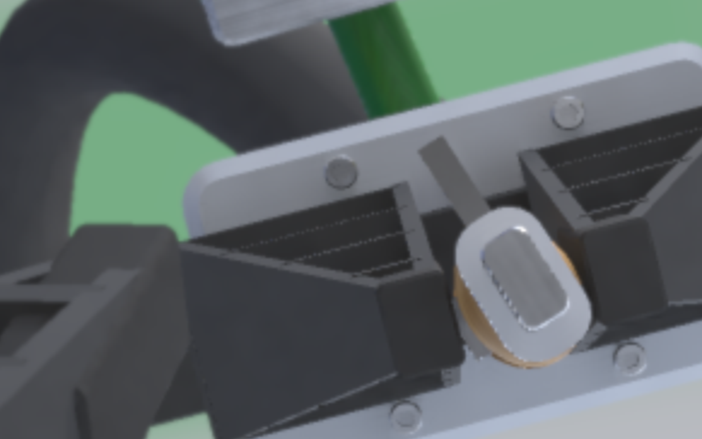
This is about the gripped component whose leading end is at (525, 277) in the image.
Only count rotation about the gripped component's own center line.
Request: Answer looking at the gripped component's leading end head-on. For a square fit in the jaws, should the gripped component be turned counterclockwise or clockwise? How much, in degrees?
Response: clockwise, 17.8°

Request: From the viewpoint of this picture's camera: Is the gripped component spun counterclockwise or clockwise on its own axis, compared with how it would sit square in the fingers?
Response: counterclockwise

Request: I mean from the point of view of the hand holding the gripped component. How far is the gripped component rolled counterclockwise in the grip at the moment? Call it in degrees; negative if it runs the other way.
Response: -17.8
